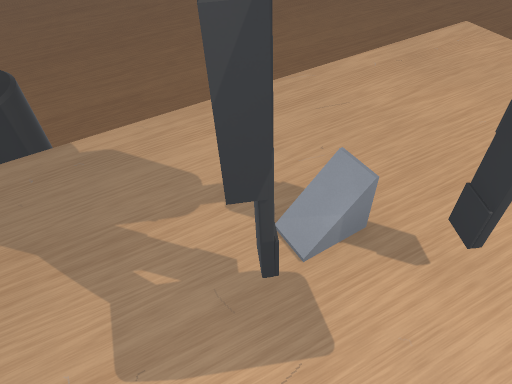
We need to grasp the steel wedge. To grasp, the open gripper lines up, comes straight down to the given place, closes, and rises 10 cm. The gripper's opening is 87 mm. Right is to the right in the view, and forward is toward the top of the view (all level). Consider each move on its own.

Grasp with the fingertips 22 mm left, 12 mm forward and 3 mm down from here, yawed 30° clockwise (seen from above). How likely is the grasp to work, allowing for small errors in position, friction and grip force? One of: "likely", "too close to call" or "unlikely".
unlikely

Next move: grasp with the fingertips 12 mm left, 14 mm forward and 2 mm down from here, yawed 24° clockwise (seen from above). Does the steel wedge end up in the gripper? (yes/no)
no

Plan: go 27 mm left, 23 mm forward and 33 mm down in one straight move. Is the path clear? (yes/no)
no
